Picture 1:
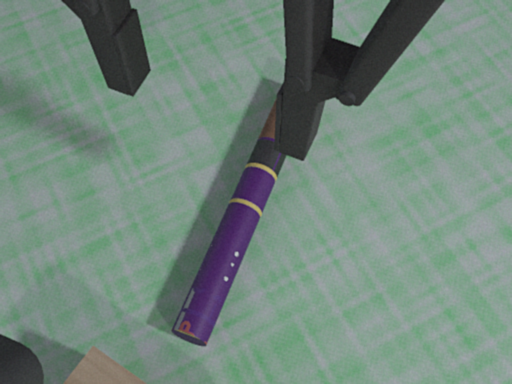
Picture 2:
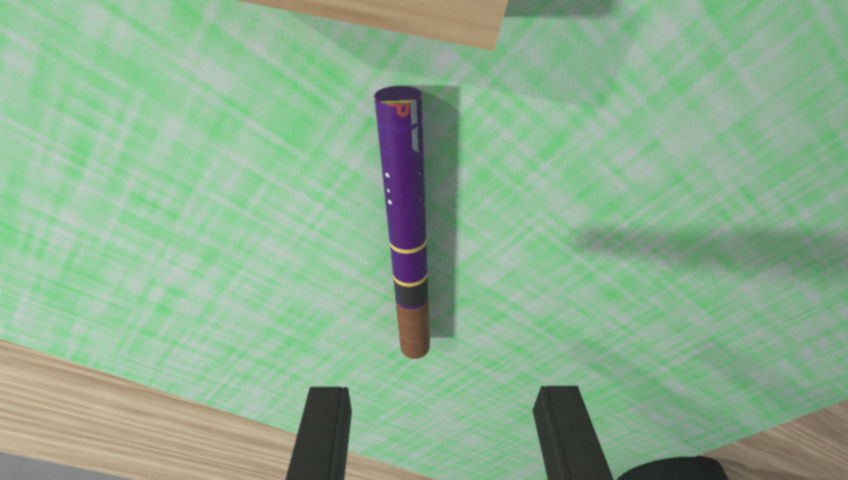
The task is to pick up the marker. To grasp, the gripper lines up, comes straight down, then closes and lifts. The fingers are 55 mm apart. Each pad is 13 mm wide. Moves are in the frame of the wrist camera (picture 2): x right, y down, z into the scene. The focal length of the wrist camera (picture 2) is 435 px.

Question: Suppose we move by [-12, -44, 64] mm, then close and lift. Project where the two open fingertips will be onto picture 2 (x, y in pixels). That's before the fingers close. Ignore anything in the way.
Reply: [348, 246] and [472, 246]

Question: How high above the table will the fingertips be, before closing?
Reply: 6 mm

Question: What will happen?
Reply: It's held firmly, and lifts cleanly.

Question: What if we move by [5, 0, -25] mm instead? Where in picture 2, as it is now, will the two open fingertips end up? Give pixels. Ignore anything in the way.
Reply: [354, 437] and [583, 435]

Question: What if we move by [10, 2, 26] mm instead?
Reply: [392, 376] and [545, 375]
